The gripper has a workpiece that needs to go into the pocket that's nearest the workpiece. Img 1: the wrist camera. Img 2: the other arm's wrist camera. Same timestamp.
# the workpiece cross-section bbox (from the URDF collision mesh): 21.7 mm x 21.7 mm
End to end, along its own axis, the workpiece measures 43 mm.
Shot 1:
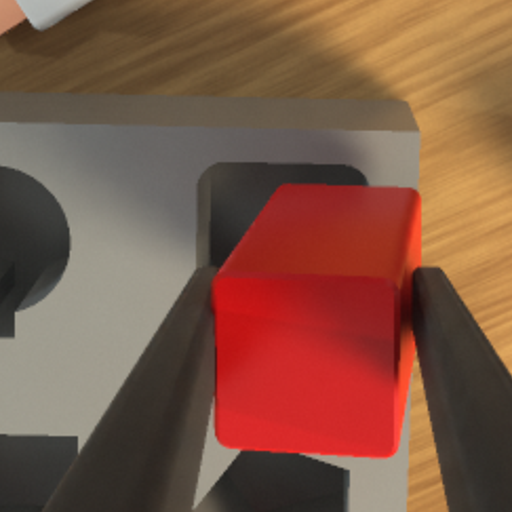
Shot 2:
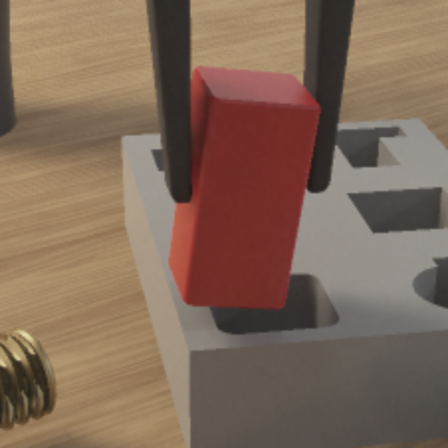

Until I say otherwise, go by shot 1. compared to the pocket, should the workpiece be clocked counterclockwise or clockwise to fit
clockwise
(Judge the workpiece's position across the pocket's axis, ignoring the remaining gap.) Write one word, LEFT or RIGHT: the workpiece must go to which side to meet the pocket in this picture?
LEFT
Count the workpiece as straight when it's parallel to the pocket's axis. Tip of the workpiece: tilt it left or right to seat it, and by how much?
Left by 8°
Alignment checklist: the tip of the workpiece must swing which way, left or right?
left
